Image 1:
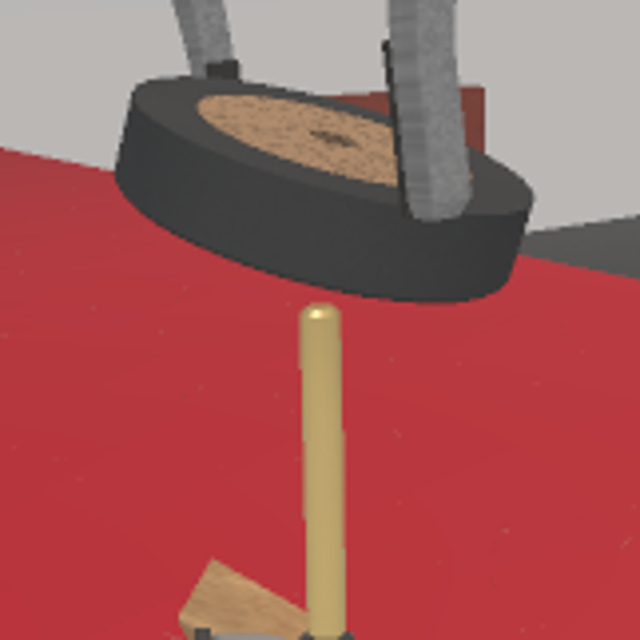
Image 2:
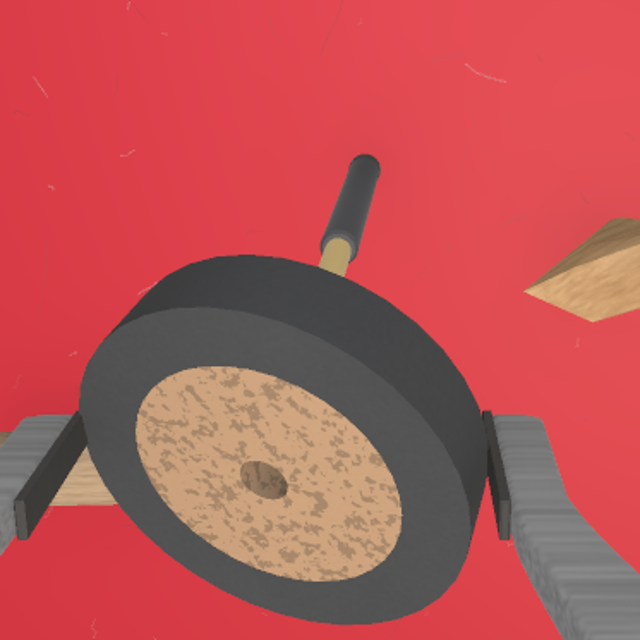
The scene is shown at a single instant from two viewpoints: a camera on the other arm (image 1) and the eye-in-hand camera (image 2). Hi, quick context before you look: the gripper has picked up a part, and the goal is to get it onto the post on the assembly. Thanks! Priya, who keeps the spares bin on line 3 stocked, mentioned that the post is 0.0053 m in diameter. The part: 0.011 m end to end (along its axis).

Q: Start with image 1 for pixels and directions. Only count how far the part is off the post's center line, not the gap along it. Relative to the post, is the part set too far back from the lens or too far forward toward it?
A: Too far back from the lens, 1.9 mm.

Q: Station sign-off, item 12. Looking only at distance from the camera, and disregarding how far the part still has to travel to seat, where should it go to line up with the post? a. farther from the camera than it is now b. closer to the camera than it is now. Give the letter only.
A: b

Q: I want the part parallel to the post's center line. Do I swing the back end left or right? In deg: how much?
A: 16.5° left

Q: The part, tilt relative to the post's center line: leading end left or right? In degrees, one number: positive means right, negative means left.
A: -16.5

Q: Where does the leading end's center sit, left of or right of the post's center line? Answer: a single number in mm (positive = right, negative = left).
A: -0.6

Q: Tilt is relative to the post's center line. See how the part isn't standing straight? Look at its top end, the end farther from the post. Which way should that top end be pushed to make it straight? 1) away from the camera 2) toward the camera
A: 1
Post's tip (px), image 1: (319,306)
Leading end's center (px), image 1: (312,222)
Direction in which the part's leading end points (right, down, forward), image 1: [-0.23, 0.93, 0.28]
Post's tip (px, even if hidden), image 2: (298,371)
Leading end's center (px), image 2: (299,414)
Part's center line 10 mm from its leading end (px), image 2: (268,471)
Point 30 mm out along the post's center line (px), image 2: (252,509)
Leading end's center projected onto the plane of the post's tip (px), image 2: (311,373)
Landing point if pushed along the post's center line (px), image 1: (315,303)

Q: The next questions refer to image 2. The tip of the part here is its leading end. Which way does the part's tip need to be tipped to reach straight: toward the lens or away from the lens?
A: Away from the lens, by 15.4°.

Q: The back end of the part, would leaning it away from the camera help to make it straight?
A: No
